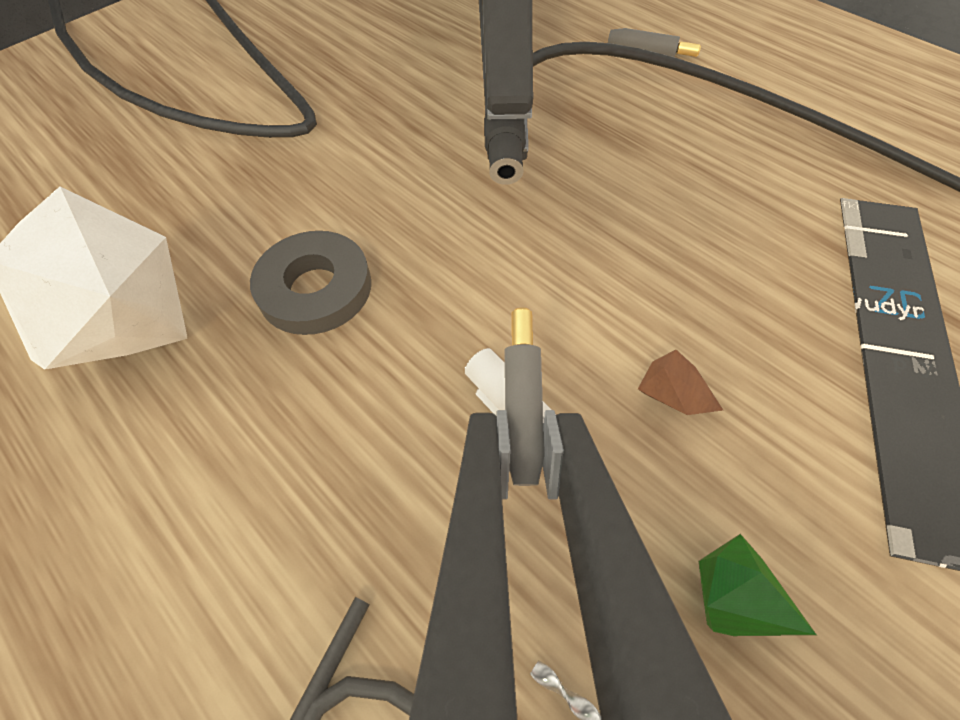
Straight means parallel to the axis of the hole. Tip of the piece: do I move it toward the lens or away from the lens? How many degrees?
Away from the lens, 12°
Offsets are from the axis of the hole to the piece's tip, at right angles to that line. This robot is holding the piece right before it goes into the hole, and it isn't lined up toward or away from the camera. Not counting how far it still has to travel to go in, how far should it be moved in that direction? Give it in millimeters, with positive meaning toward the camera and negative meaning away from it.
-10.0 mm
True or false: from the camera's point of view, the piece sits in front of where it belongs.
True
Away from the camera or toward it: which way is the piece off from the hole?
toward
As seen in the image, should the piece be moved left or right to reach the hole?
Left
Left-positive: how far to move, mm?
2.5 mm
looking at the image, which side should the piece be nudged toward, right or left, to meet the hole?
left
